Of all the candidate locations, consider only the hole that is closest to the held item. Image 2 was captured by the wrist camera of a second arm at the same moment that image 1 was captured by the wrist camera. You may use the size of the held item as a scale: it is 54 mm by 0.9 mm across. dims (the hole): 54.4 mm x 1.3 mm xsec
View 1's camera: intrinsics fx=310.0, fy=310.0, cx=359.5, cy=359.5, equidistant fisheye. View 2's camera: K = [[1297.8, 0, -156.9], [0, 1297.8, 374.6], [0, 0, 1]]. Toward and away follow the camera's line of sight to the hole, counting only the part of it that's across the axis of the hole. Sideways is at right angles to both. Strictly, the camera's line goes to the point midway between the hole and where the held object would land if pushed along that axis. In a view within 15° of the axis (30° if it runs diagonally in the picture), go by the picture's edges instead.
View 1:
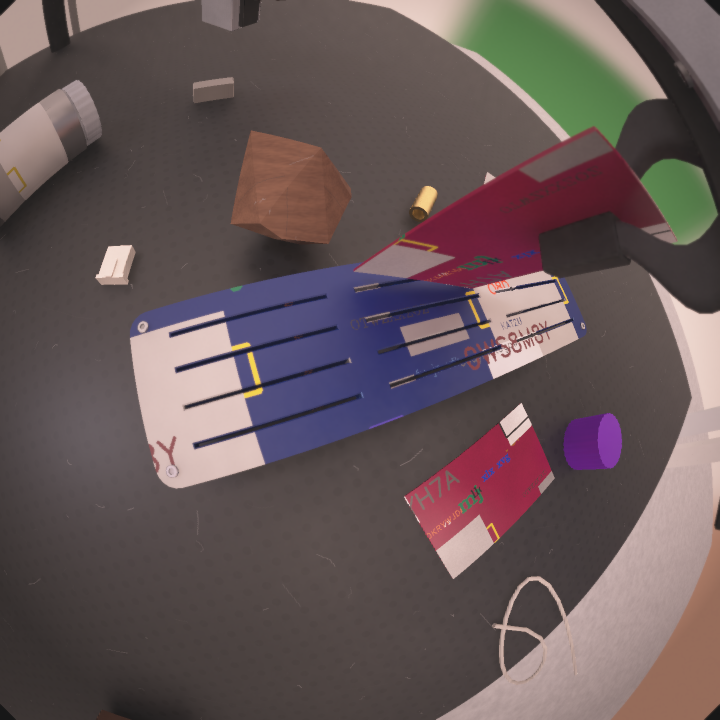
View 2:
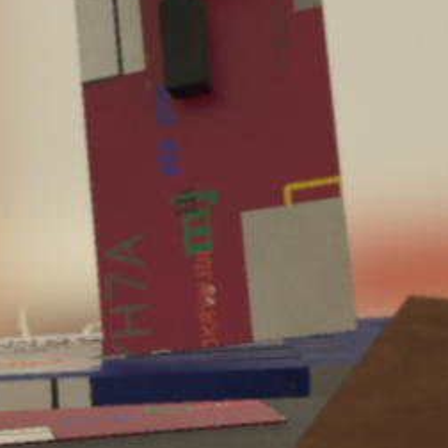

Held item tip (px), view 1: (419, 279)
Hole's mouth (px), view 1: (418, 278)
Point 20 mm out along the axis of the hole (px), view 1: (443, 250)
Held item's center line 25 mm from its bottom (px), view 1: (462, 262)
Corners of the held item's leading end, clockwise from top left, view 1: (357, 269), (469, 286), (469, 288), (357, 272)
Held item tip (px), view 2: (225, 345)
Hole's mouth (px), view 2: (218, 361)
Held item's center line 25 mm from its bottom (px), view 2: (215, 233)
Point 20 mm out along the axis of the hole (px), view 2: (214, 269)
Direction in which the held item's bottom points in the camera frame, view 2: [0.06, 0.99, -0.11]
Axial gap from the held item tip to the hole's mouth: 3 mm
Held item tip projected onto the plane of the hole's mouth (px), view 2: (226, 359)
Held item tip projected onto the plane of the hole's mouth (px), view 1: (416, 282)
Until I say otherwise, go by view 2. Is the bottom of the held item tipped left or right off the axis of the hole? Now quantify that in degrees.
3.1° right
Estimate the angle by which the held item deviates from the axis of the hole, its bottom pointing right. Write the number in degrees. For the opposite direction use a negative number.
+3.1
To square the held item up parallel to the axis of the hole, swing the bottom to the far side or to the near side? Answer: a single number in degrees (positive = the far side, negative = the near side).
+16.6
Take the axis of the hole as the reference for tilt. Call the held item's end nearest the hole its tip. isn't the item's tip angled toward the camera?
yes
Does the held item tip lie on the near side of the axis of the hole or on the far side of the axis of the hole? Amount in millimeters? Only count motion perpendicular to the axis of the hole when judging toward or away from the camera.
2 mm to the far side
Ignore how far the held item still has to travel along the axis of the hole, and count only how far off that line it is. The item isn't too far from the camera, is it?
Yes, it is.
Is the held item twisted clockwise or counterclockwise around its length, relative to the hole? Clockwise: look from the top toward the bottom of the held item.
Clockwise
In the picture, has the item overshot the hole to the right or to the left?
It has overshot to the right.
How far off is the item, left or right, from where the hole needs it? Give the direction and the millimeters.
2 mm right
